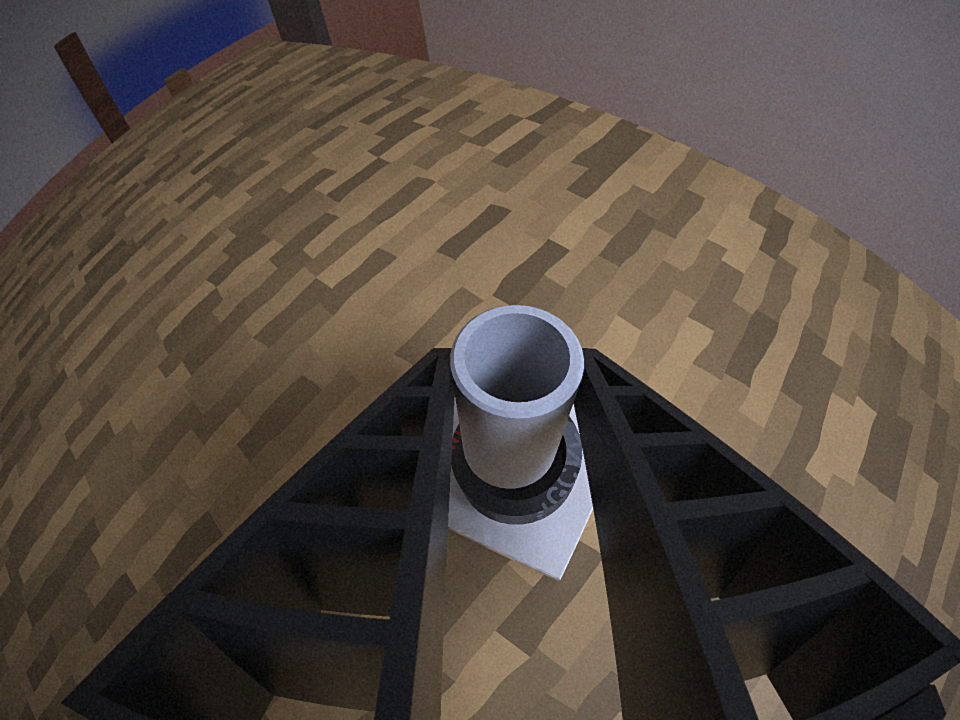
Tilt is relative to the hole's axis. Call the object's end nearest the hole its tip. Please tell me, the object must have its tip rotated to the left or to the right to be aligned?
To the right.
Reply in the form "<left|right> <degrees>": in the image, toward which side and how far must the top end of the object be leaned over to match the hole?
left 4
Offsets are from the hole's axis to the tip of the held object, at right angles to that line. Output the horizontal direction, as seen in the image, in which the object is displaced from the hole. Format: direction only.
left
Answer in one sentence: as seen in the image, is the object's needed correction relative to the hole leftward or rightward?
Its needed correction is rightward.
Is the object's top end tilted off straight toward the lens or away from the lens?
Away from the lens, 2 degrees.
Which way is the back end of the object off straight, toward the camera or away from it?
Away from the camera, by 2°.
